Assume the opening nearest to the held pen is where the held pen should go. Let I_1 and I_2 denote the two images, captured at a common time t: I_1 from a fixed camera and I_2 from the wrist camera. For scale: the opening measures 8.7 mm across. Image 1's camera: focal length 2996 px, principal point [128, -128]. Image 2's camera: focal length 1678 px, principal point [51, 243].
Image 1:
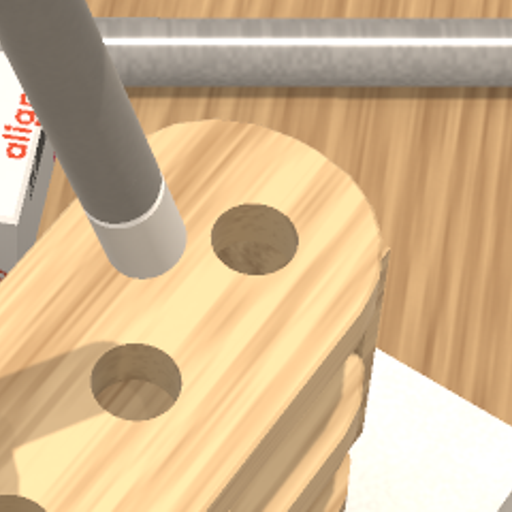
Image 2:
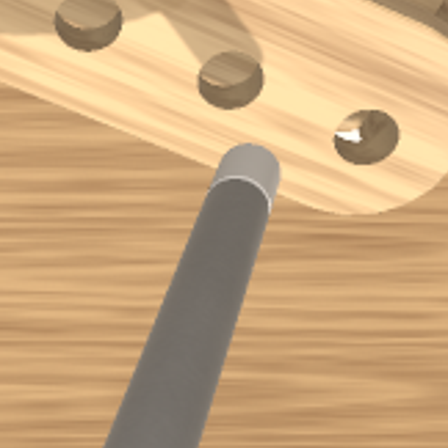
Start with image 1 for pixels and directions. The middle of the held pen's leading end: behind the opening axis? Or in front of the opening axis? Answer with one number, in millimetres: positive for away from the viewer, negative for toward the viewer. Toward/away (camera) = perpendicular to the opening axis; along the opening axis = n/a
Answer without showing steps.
1
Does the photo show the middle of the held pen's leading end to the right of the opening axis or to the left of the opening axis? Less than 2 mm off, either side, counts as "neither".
neither
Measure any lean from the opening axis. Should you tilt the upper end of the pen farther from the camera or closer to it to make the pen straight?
farther
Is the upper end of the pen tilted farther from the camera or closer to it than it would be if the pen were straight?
closer
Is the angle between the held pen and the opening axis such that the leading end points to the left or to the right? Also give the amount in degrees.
Right, 12.3 degrees
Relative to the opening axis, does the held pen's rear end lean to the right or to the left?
Left
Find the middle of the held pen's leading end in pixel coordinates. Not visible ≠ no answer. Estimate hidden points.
[147, 244]
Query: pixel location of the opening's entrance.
[136, 381]
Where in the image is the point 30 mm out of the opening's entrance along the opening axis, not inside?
[145, 191]
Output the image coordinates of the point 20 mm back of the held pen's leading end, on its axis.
[102, 147]
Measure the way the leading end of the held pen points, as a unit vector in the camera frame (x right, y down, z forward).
[0.20, 0.51, 0.84]
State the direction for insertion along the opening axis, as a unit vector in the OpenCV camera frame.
[-0.02, 0.68, 0.73]
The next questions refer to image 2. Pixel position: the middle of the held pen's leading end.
[250, 169]
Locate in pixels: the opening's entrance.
[230, 80]
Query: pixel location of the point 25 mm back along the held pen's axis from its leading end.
[221, 251]
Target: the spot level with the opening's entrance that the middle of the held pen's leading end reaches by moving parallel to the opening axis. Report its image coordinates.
[234, 83]
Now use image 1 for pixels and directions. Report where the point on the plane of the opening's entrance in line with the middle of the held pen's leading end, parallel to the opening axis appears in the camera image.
[141, 377]
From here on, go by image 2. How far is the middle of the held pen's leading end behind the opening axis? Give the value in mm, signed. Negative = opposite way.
0
